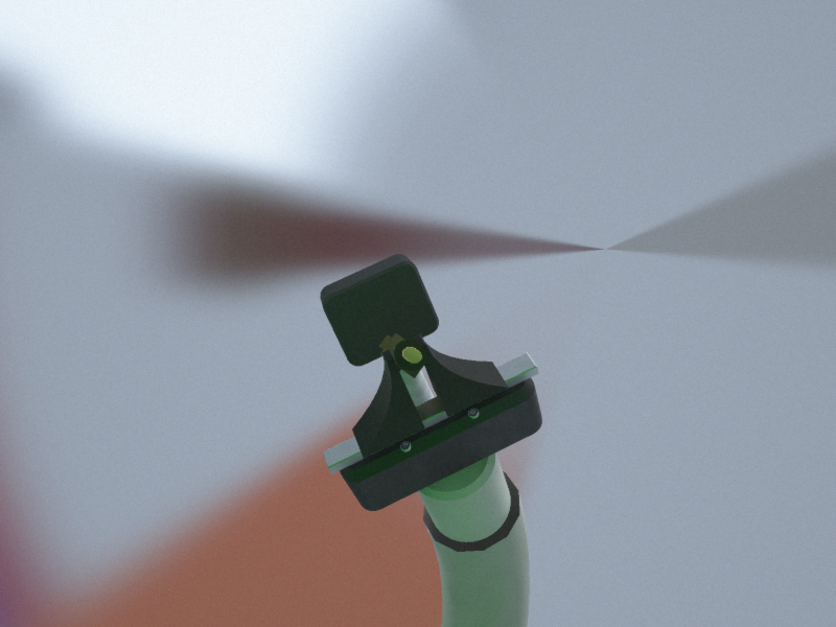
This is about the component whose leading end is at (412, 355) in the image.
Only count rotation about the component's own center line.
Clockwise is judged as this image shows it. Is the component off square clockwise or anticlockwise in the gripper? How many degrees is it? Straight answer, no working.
anticlockwise, 29°

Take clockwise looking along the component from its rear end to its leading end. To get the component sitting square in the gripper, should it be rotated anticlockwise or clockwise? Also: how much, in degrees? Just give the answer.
anticlockwise, 29°

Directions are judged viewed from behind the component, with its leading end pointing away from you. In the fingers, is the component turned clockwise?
yes
